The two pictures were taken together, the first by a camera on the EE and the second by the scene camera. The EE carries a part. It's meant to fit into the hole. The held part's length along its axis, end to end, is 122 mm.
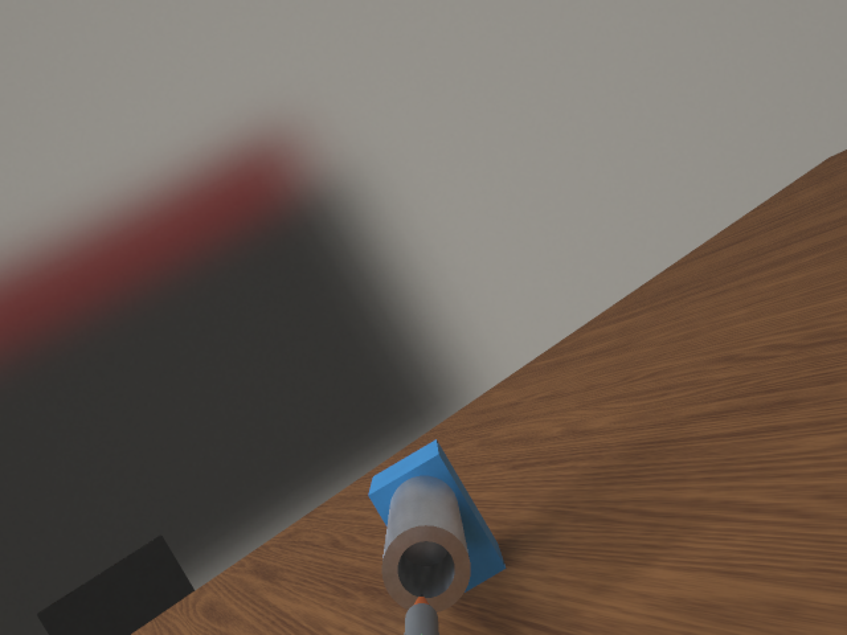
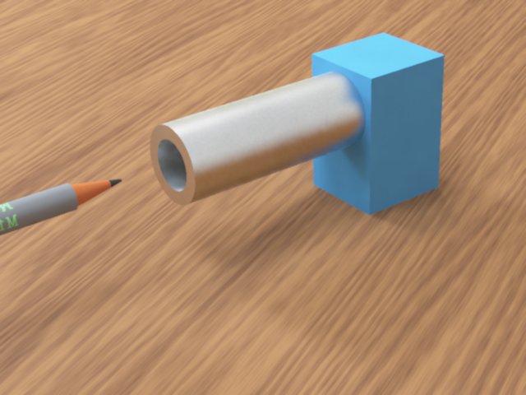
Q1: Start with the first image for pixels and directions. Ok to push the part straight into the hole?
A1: Yes. It's lined up and straight, so guide it straight in.
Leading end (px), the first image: (421, 595)
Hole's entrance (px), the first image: (426, 569)
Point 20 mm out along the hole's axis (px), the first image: (427, 596)
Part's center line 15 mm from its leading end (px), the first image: (421, 618)
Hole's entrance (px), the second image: (171, 165)
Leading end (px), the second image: (121, 180)
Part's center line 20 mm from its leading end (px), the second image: (57, 201)
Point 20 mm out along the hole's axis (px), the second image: (111, 185)
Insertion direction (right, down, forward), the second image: [0.80, -0.30, 0.51]
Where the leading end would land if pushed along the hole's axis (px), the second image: (168, 164)
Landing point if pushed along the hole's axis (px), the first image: (421, 574)
